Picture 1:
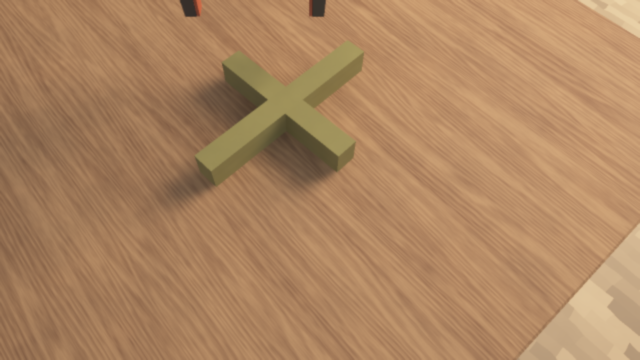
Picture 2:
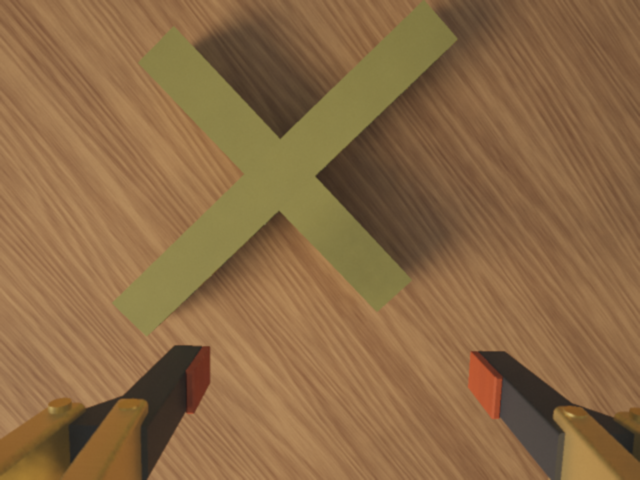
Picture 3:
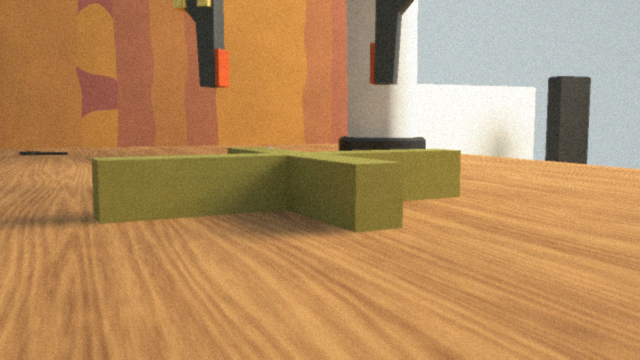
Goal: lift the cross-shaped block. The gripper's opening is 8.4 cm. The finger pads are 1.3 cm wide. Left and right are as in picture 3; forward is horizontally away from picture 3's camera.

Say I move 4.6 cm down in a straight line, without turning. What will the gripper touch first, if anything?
Nothing
